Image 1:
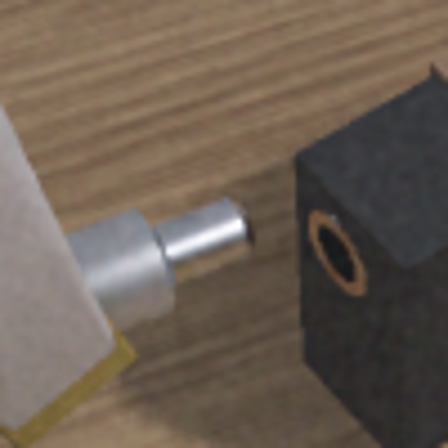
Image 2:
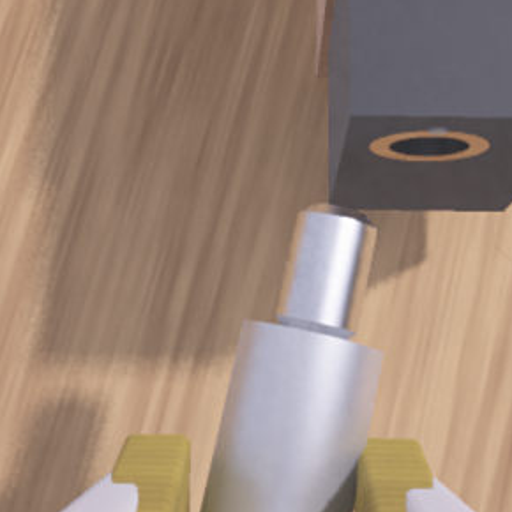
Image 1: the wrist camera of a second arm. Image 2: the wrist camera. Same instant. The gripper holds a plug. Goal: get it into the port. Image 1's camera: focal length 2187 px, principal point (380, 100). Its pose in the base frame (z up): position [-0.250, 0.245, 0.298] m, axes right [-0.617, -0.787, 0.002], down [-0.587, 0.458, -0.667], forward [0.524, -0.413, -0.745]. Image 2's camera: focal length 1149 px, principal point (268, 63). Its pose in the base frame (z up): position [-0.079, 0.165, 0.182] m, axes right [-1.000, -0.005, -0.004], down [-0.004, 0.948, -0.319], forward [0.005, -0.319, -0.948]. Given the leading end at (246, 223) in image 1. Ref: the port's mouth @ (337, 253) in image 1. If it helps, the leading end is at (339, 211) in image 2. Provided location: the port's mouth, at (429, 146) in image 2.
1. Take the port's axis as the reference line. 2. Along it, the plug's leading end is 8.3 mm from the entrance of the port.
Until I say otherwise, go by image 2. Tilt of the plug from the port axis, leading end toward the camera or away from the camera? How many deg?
Toward, 1°
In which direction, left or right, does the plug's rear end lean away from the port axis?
Left
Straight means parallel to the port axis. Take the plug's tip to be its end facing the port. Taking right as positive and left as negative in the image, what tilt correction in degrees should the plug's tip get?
-12°
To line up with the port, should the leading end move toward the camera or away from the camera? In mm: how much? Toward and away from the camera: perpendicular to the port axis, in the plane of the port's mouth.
Away, 3.6 mm
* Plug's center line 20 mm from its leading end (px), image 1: (114, 274)
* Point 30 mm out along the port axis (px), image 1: (160, 359)
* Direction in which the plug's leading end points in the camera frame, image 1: [0.90, -0.34, 0.26]
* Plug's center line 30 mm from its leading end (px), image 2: (280, 491)
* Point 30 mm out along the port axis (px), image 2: (436, 418)
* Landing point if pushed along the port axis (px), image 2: (339, 139)
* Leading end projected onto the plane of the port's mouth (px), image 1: (293, 196)
